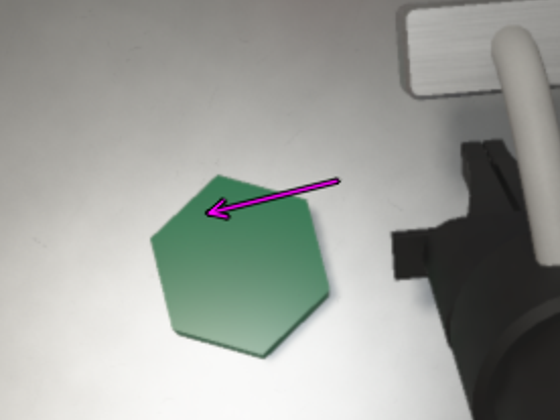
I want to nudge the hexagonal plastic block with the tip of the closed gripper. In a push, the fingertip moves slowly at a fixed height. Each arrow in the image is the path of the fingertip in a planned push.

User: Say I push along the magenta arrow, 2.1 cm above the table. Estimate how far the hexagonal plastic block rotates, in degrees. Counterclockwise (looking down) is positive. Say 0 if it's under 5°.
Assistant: 39
